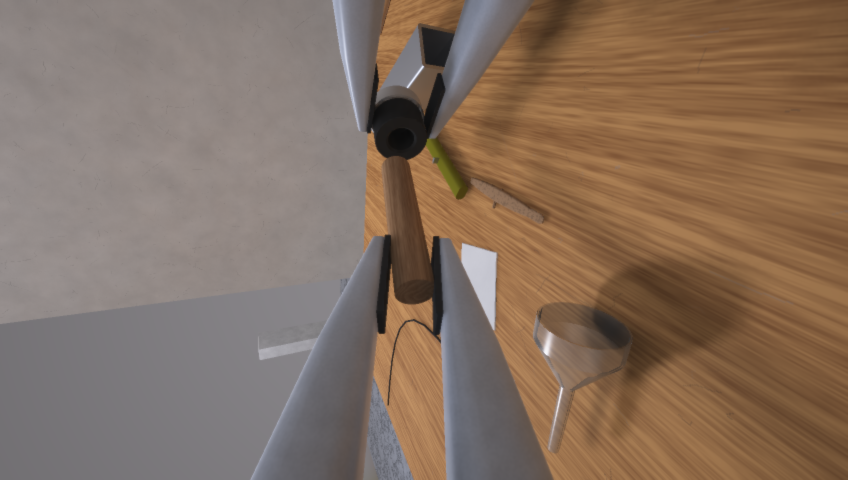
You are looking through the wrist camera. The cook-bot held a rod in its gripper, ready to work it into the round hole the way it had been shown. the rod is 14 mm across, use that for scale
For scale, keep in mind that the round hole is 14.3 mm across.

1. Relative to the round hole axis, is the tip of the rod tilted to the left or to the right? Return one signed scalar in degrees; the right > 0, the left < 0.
+1
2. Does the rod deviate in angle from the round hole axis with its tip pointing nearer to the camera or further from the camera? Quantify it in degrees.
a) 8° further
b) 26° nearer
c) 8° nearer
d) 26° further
a
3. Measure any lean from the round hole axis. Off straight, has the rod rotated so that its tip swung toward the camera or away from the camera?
Away from the camera
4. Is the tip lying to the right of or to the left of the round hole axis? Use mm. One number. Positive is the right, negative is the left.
-5.7
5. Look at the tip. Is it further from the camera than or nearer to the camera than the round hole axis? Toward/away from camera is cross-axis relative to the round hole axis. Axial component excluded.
nearer
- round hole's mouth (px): (401, 140)
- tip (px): (395, 168)
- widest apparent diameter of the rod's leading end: 29 px
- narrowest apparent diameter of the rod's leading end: 24 px
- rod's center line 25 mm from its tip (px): (400, 200)
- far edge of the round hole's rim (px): (403, 151)
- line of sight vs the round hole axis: 37°
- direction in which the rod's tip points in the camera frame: [-0.15, -0.71, 0.69]
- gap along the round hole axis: 24.1 mm
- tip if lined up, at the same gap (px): (407, 170)
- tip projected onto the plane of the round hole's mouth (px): (390, 138)
